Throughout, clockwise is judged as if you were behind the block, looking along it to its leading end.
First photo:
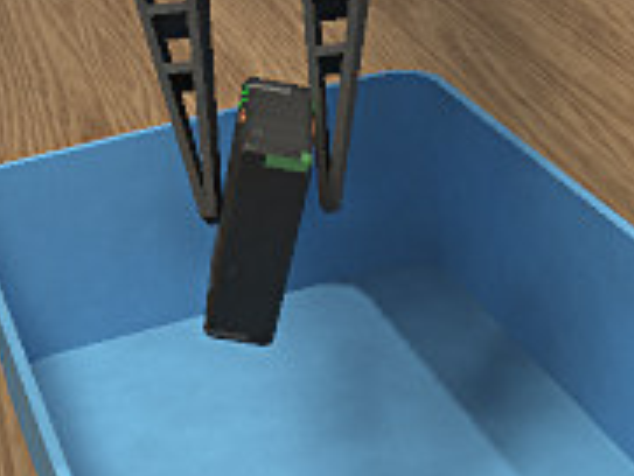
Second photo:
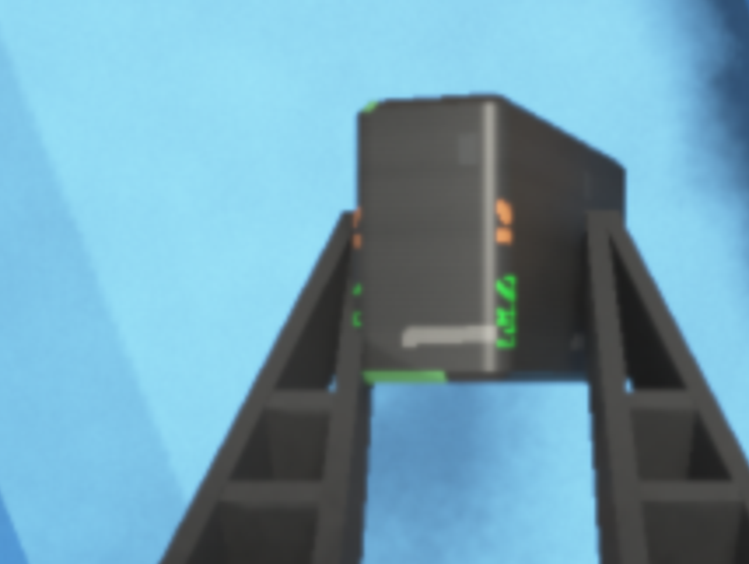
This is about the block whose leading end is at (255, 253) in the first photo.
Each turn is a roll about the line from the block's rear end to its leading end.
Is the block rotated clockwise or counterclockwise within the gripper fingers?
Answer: Counterclockwise
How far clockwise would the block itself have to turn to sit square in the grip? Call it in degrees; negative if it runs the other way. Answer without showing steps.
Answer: 18.7
